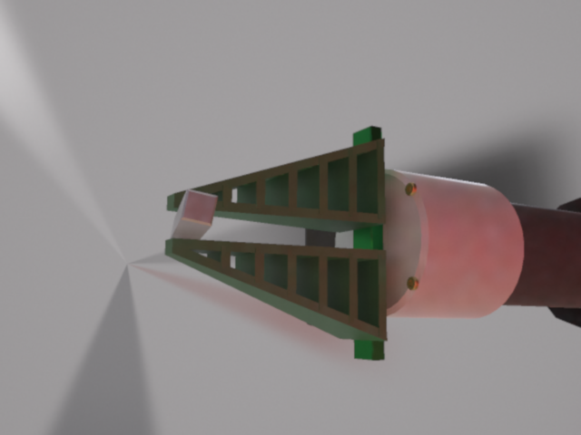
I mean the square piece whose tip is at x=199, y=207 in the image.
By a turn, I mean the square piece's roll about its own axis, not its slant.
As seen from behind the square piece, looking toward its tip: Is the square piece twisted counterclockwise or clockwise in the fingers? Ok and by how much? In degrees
counterclockwise, 10°
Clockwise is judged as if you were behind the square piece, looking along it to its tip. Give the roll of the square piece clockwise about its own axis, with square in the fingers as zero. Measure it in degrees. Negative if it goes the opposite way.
-10
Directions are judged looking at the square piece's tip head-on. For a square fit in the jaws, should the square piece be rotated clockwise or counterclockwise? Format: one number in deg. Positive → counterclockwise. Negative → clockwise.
10
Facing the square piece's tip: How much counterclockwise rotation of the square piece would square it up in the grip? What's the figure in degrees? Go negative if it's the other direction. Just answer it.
10
